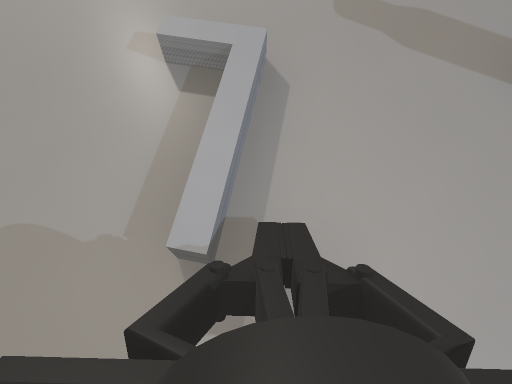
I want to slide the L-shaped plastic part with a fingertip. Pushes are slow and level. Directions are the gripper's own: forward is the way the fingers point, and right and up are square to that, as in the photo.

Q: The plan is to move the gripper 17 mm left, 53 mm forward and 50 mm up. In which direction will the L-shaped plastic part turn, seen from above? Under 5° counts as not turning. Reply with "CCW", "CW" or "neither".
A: neither
